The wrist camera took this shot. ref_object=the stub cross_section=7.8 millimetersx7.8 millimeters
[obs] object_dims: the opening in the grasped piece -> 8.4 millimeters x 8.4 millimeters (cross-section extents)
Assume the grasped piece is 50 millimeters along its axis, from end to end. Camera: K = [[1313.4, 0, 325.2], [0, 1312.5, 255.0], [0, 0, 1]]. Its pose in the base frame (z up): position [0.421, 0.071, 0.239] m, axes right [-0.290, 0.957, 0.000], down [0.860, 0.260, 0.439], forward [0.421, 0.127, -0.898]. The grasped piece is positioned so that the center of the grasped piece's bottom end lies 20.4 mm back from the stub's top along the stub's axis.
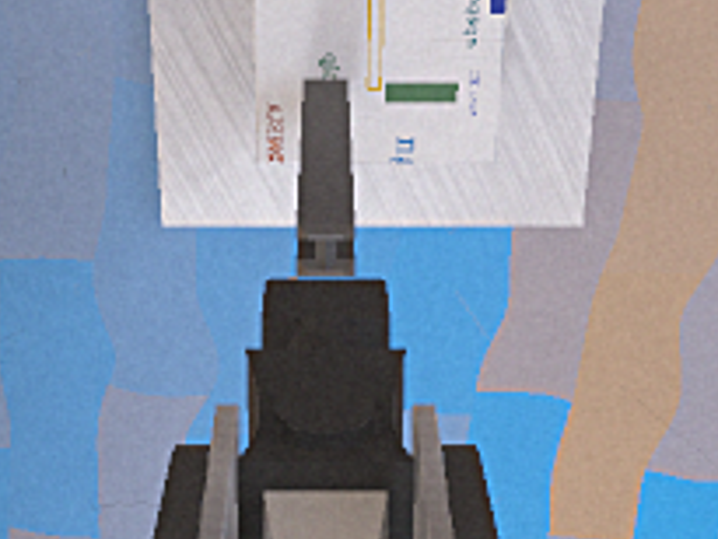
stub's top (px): [325, 254]
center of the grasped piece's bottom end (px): [325, 331]
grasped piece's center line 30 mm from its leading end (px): [325, 482]
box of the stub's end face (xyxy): [307, 234, 343, 275]
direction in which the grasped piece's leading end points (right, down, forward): [0.00, -0.44, 0.90]
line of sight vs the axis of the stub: 26°
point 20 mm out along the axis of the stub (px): [325, 329]
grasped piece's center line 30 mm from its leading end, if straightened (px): [325, 482]
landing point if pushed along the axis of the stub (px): [325, 254]

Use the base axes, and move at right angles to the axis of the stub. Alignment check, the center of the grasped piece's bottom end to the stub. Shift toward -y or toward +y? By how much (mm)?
0 mm

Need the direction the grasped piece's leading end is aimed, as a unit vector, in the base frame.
[0.00, 0.00, -1.00]

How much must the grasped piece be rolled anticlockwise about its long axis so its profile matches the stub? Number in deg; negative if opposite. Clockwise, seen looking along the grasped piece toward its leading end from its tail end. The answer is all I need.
0

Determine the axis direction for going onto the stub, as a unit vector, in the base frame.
[0.00, 0.00, -1.00]
